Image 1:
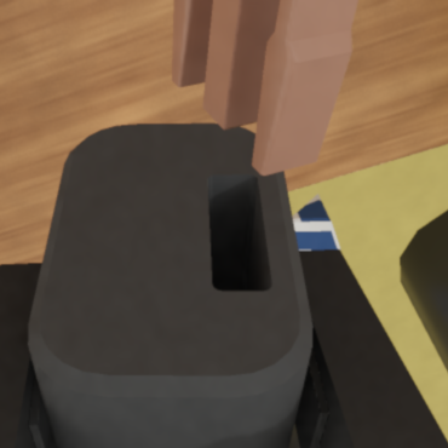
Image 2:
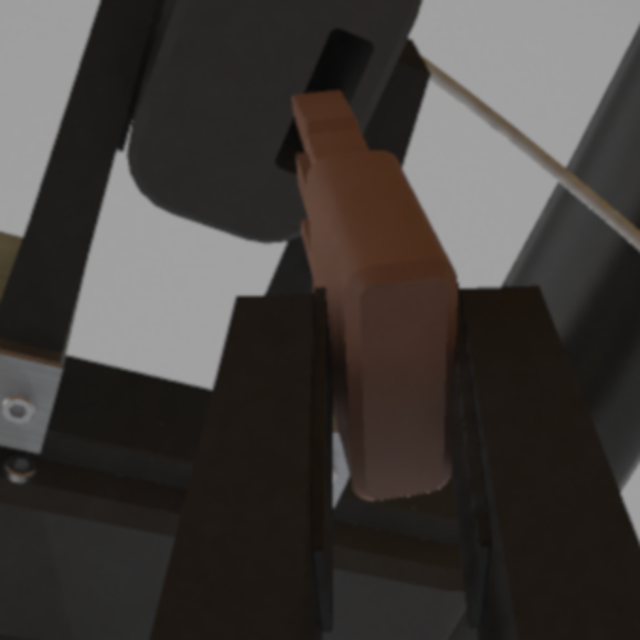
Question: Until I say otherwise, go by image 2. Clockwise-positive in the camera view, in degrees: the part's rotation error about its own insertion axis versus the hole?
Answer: -27°
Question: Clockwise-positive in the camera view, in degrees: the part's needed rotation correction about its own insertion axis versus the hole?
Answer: 27°
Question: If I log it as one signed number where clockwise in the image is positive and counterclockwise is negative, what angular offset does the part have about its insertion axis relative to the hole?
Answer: -27°
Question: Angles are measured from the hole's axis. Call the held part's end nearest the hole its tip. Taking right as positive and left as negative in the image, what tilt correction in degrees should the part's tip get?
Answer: 3°
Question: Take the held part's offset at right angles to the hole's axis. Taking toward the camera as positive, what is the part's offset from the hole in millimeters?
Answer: -1 mm
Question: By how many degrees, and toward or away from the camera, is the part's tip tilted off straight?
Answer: 2 degrees, toward the camera.
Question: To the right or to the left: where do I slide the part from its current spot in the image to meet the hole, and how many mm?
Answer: To the right, 2 mm
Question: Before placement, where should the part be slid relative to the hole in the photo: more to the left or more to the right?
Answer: It should be slid more to the right.
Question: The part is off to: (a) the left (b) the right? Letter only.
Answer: a
